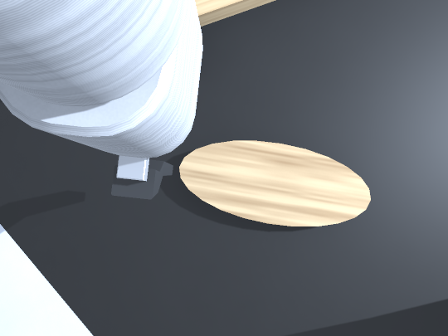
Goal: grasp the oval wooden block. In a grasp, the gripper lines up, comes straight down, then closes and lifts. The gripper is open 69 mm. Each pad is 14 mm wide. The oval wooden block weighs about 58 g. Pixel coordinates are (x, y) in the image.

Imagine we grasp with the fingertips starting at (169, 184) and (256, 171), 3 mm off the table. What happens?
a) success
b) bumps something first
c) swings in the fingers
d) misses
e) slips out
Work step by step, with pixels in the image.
Way in: a finger hits the oval wooden block at (264, 161).
Answer: b
